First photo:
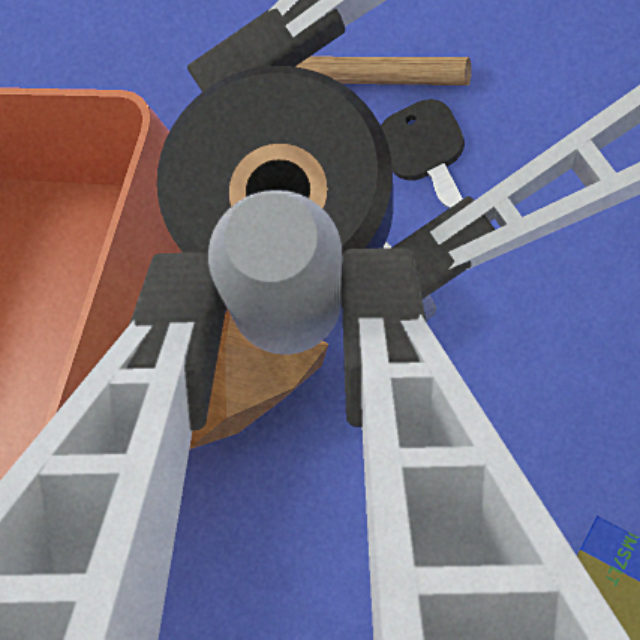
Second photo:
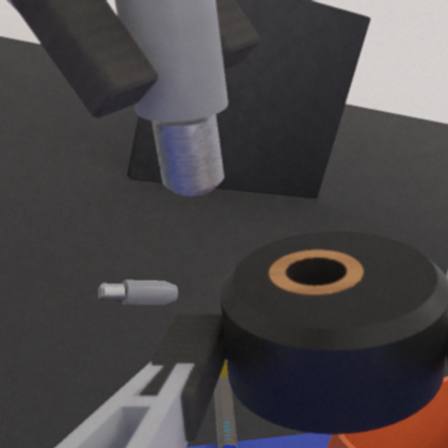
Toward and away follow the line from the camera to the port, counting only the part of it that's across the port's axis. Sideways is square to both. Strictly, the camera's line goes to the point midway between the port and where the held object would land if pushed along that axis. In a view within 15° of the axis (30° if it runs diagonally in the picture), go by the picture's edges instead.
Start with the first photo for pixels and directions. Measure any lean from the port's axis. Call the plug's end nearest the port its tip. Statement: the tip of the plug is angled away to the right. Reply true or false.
false
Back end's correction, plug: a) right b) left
b
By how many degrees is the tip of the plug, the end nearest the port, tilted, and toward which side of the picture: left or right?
3° to the left
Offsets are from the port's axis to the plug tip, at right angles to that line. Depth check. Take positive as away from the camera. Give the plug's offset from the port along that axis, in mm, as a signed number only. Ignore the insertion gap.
-21.9
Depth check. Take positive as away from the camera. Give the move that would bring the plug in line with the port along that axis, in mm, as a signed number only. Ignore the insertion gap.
+21.9
